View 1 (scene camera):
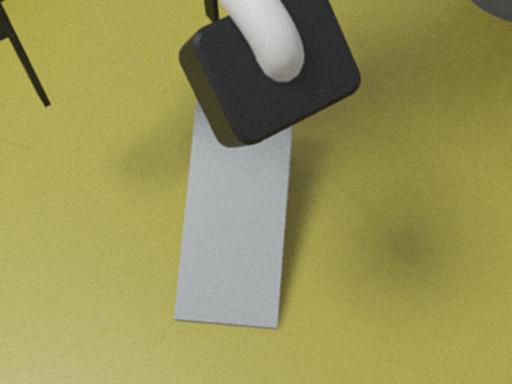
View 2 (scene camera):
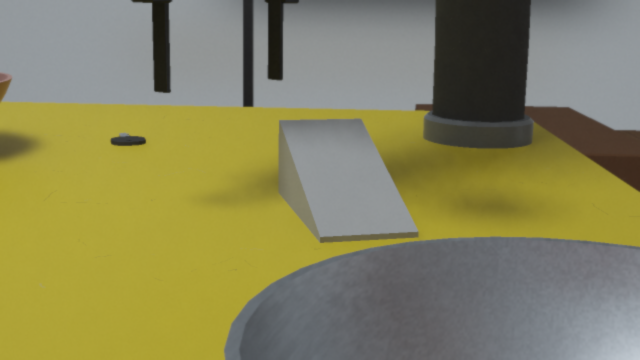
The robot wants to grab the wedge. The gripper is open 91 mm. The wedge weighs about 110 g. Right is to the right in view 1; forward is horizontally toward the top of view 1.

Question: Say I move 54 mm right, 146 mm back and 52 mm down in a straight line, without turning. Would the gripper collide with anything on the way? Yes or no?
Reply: No
